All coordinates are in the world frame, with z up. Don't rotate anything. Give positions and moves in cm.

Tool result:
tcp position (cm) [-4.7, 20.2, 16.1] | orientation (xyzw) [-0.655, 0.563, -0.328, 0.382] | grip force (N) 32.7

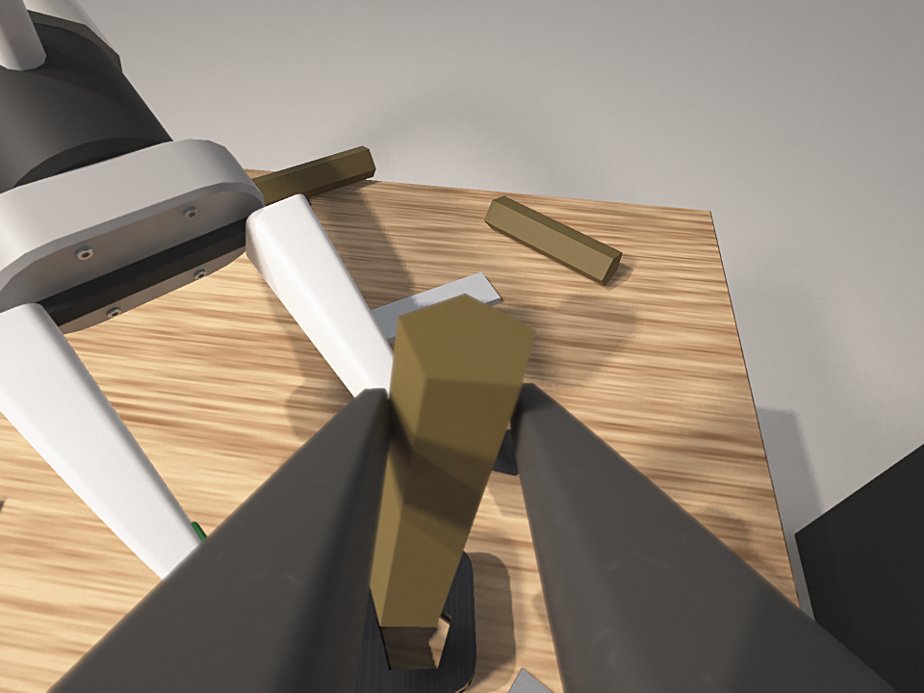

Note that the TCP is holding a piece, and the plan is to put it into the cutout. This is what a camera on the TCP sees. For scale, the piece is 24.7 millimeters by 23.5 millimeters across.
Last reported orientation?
[-0.655, 0.563, -0.328, 0.382]
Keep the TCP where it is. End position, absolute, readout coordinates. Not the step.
[-4.7, 20.2, 16.1]
